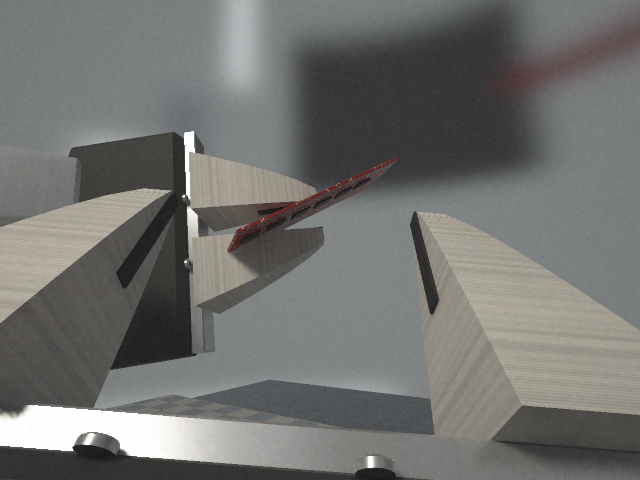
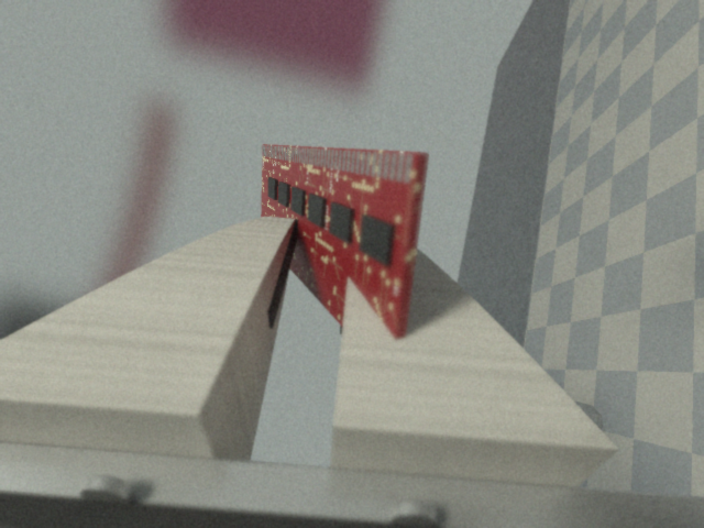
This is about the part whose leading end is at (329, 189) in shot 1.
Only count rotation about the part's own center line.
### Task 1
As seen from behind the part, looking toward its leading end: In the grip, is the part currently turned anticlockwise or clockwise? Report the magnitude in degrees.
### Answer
Clockwise, 25°

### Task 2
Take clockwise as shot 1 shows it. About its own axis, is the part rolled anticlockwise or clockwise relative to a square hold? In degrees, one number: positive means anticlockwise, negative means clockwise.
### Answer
25
